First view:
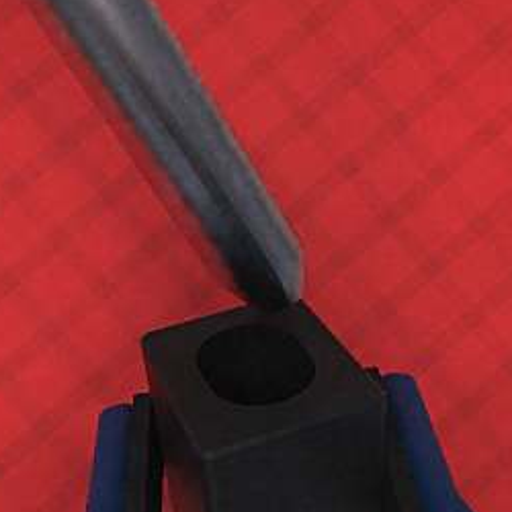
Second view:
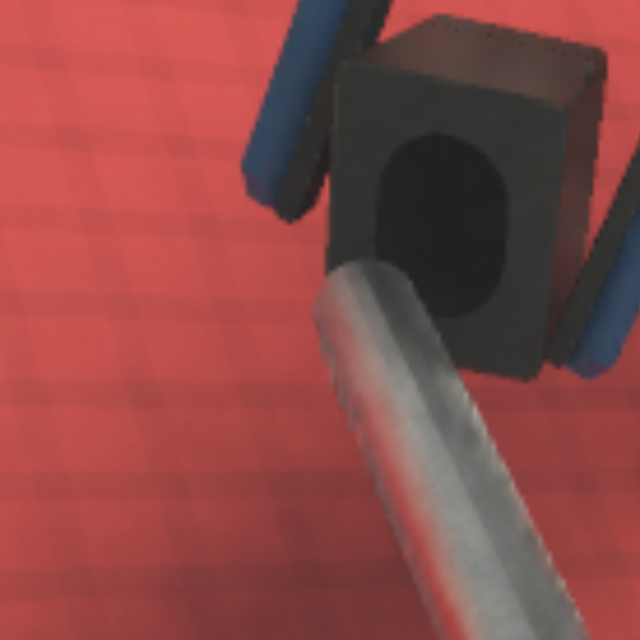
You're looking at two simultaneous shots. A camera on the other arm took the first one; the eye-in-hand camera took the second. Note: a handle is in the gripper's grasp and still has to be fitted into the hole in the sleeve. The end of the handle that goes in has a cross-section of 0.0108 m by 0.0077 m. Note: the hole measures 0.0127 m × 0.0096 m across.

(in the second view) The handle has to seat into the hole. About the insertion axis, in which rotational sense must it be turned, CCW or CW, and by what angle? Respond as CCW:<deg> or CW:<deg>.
CW:15
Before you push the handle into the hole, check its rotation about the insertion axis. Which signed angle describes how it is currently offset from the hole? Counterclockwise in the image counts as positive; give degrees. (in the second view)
+15°
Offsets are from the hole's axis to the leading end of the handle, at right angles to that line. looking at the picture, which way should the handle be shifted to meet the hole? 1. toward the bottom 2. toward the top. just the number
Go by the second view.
2
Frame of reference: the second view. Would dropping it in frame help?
No
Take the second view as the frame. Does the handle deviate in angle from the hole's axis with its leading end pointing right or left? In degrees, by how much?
left, 19°
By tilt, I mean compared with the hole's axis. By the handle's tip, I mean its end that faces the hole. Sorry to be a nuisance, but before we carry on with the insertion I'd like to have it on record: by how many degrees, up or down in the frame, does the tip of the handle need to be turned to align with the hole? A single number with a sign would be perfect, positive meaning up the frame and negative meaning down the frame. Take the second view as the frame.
-17°
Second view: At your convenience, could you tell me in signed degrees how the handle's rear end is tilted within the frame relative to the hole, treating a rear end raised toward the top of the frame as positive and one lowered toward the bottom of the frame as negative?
-17°
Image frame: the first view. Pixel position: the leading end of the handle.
(280, 295)
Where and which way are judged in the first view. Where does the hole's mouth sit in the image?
(254, 362)
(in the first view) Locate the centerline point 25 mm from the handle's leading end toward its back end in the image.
(129, 64)
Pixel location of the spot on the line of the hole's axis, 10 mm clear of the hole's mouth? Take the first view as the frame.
(243, 263)
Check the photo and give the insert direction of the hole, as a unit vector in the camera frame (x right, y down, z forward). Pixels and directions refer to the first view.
[0.08, 0.85, 0.53]
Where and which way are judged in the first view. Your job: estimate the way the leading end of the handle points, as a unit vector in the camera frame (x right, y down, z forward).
[0.51, 0.76, 0.41]
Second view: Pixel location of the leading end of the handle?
(359, 305)
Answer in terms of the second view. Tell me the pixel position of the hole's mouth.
(441, 228)
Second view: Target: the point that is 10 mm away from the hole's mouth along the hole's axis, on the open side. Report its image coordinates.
(422, 251)
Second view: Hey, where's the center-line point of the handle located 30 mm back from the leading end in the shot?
(460, 526)
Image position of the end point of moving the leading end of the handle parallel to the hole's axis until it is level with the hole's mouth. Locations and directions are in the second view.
(364, 300)
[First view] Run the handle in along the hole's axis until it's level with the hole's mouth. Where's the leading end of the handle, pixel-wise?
(282, 314)
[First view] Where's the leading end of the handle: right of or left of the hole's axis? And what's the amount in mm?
right, 3.0 mm
